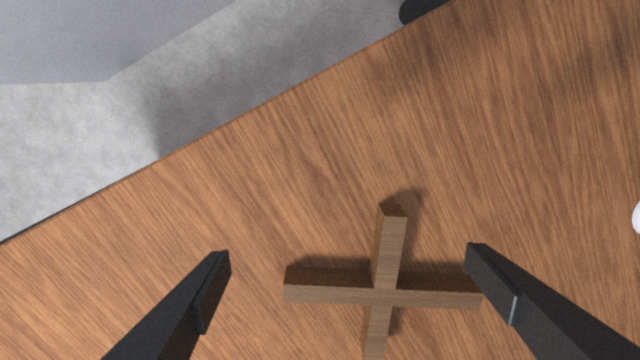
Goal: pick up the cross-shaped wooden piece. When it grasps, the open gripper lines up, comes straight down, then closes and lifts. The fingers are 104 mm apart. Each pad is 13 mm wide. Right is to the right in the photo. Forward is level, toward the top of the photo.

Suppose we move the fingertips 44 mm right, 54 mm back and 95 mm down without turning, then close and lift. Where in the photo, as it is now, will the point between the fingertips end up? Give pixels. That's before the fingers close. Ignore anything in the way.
[388, 246]

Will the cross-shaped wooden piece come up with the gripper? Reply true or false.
true

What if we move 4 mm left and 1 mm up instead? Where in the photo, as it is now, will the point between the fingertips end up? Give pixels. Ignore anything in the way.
[337, 258]

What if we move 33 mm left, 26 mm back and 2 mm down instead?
[277, 301]

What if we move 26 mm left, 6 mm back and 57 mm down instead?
[297, 214]

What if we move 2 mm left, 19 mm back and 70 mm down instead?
[334, 222]

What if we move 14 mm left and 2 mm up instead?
[315, 260]

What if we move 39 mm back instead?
[344, 325]
